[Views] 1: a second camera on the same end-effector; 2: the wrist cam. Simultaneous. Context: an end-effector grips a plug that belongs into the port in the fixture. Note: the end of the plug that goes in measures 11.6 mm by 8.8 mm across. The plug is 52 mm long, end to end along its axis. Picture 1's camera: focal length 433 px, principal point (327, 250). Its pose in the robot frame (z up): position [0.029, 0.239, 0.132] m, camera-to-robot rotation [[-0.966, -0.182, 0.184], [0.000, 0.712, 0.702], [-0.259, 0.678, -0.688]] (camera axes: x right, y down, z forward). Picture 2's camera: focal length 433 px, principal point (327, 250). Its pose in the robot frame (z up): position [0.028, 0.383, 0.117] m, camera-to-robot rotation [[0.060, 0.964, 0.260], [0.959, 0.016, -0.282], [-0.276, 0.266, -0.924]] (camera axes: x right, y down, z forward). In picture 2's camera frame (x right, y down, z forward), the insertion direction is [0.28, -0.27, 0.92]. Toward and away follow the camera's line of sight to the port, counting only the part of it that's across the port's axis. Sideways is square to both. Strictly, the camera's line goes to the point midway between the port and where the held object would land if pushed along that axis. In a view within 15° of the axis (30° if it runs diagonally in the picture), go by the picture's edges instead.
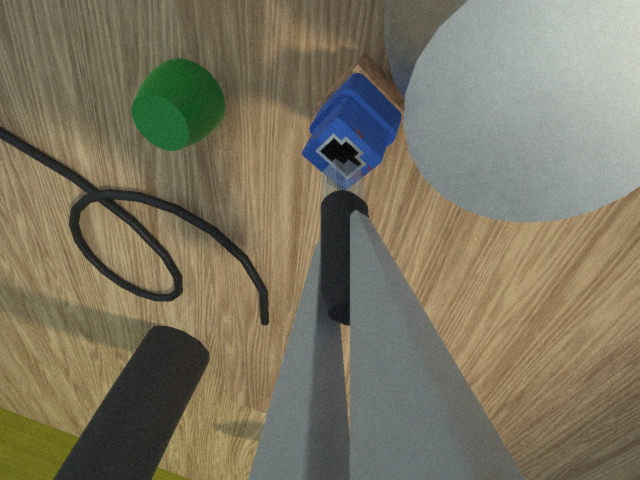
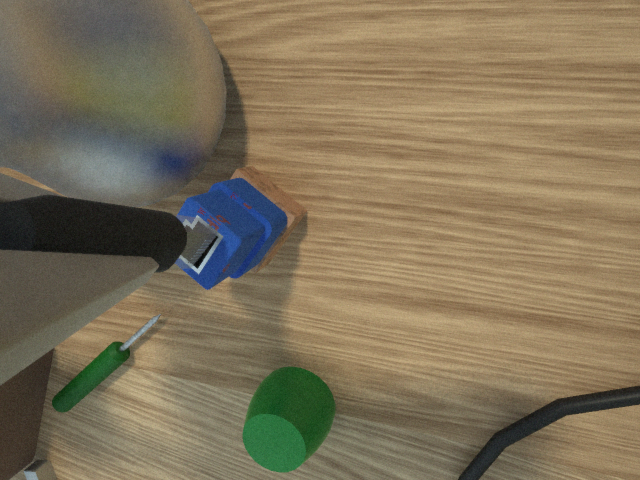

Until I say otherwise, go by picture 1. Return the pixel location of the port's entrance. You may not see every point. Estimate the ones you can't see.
(340, 157)

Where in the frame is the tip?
(342, 174)

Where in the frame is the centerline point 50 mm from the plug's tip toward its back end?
(349, 306)

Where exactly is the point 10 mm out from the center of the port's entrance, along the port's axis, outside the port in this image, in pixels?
(332, 175)

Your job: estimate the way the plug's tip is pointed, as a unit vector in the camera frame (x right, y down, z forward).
[-0.01, -0.74, 0.67]

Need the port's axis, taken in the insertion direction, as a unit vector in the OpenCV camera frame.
[0.26, -0.68, 0.69]

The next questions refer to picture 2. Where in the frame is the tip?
(196, 243)

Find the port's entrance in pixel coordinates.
(198, 245)

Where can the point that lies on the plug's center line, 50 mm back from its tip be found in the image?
(21, 237)

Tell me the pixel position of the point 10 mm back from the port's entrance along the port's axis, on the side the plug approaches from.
(176, 255)

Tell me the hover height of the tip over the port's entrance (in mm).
5 mm

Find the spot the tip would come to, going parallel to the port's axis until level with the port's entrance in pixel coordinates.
(206, 238)

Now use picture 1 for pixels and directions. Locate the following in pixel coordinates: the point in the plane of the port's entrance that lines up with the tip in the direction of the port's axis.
(346, 165)

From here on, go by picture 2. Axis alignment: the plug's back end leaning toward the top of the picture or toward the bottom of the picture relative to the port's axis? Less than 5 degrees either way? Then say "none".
up

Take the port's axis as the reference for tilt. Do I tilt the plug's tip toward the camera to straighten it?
Yes.

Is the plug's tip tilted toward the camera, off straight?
No.

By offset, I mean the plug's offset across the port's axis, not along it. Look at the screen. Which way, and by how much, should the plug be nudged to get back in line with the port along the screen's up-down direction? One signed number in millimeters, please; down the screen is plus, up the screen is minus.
+1 mm

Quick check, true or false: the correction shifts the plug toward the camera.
False

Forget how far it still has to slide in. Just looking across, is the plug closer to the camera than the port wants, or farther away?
closer
